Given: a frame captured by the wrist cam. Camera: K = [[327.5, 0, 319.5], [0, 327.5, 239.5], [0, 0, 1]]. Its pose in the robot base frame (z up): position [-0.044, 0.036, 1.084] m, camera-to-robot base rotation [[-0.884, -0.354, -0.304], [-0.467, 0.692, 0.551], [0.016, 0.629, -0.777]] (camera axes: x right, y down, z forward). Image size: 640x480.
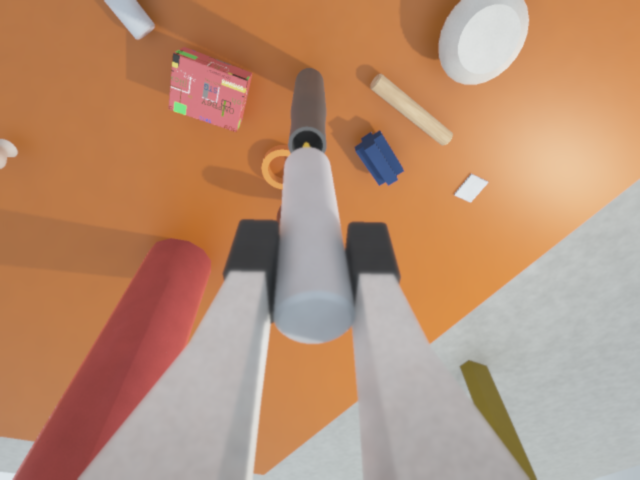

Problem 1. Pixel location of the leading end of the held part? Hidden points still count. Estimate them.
x=306, y=144

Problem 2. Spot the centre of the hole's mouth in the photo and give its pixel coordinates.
x=307, y=145

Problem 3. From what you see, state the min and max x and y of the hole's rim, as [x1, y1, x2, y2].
[291, 130, 322, 160]

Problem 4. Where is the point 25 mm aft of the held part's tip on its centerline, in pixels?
x=307, y=173

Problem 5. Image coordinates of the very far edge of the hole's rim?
x=306, y=160

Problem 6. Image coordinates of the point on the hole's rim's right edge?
x=322, y=146

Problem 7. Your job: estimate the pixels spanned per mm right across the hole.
2.0

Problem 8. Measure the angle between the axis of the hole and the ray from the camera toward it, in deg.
23

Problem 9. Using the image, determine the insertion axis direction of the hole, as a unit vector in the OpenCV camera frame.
[-0.02, -0.63, 0.78]

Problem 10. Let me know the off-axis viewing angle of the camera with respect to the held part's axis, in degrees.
23

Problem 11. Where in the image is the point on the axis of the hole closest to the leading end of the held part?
x=306, y=172

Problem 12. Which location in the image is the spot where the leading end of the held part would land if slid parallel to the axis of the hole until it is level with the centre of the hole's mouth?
x=307, y=120

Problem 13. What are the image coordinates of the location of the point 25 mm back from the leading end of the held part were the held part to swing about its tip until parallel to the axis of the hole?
x=305, y=173

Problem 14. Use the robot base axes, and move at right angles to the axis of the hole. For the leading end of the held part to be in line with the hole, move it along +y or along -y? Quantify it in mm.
11.0 mm +y

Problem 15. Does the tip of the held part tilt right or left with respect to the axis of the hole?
Left

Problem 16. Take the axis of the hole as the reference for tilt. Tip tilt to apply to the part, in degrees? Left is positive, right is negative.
-2°

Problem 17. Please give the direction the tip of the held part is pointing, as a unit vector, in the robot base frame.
[0.03, 0.02, -1.00]

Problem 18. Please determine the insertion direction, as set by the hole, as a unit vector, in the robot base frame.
[0.00, 0.00, -1.00]

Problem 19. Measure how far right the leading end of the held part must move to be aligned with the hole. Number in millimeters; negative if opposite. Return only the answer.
0.5

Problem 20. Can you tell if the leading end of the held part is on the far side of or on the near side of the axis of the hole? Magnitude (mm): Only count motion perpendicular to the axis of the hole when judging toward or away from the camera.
12.4 mm to the near side

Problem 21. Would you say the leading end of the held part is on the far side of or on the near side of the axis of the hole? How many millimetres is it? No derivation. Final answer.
12.4 mm to the near side

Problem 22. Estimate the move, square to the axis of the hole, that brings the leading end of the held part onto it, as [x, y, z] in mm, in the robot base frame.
[-5.6, 11.0, 0.0]
